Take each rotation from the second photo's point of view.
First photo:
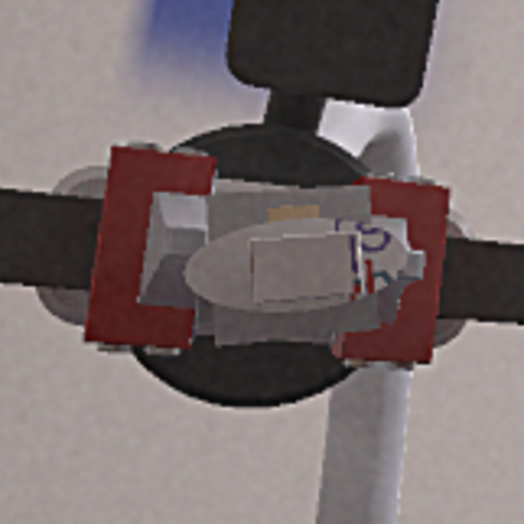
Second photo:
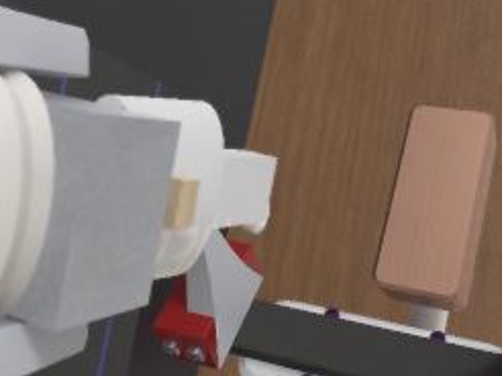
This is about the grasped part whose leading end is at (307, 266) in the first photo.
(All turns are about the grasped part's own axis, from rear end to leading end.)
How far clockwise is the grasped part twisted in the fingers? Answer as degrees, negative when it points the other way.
+11
